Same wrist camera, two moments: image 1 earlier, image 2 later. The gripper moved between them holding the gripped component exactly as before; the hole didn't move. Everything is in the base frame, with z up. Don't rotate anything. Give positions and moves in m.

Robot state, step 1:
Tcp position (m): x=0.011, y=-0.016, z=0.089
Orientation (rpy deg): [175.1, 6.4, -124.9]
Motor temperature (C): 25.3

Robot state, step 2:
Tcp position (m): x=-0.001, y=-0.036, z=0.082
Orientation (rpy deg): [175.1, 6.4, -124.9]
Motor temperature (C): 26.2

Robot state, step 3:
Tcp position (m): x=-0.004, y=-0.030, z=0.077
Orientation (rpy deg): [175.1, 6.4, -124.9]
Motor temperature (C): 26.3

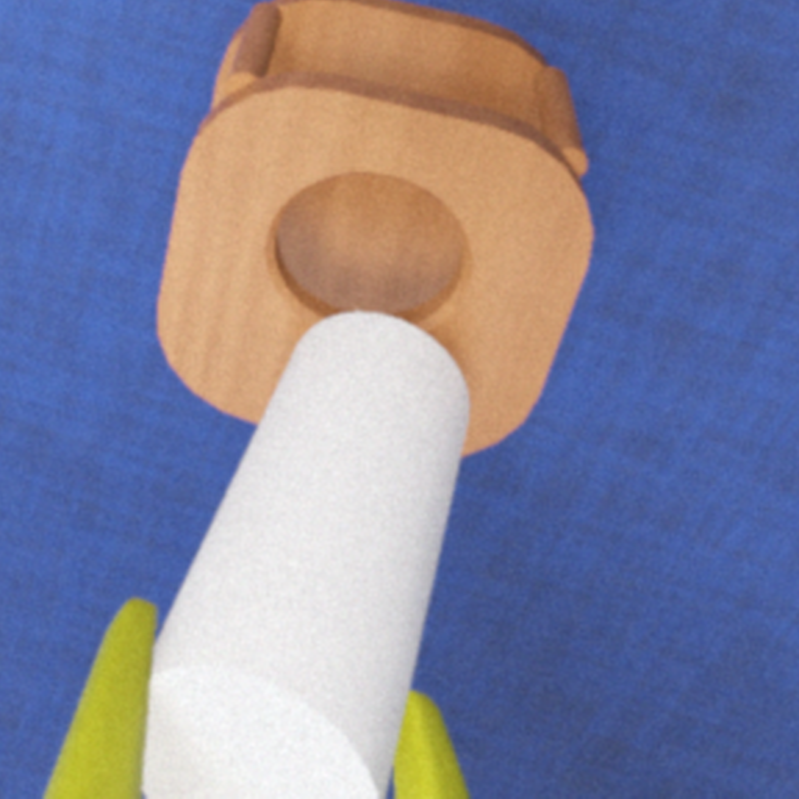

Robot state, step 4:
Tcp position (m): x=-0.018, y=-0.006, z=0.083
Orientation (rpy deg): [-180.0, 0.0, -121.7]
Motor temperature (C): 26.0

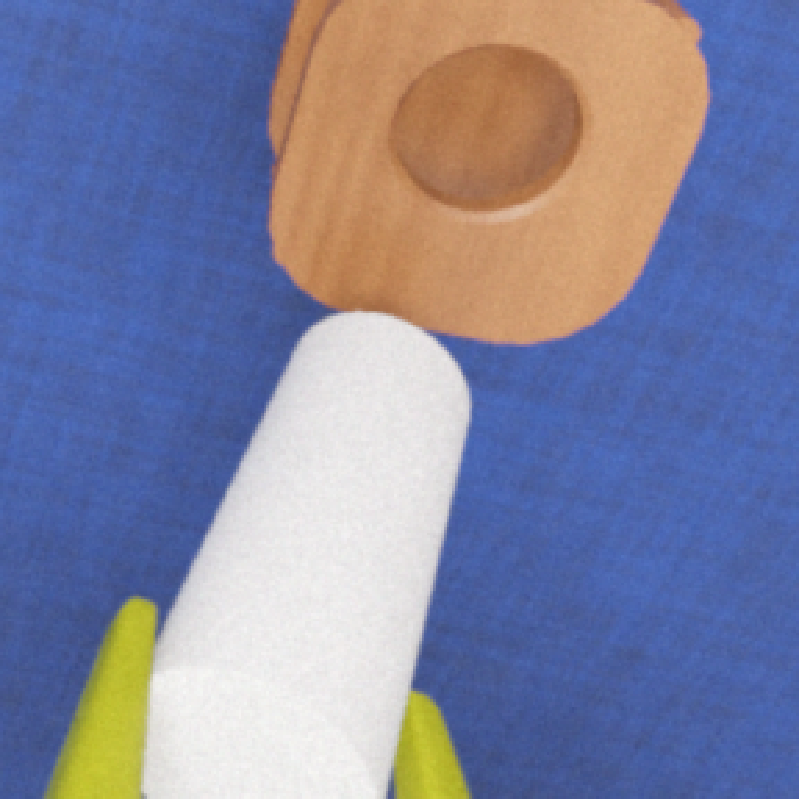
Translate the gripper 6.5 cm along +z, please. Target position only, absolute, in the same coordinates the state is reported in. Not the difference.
x=-0.018, y=-0.006, z=0.148
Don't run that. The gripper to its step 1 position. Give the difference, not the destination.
x=0.029, y=-0.010, z=0.006
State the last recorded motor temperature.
26.0 C
